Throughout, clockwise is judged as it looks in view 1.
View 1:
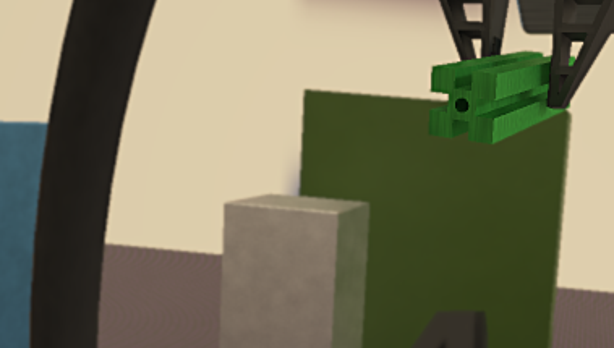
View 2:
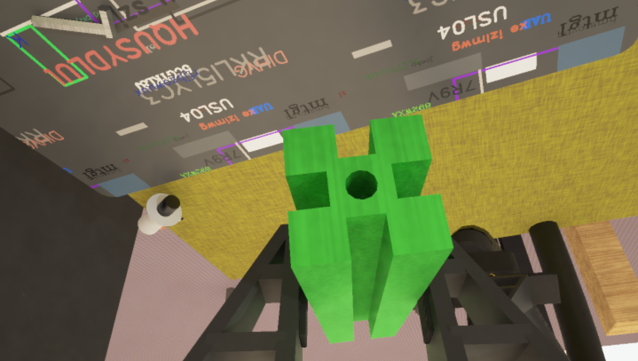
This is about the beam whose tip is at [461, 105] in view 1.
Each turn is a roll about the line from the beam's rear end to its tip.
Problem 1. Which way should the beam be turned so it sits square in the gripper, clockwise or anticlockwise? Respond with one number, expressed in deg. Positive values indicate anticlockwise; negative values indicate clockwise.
5
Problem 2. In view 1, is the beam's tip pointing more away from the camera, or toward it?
toward
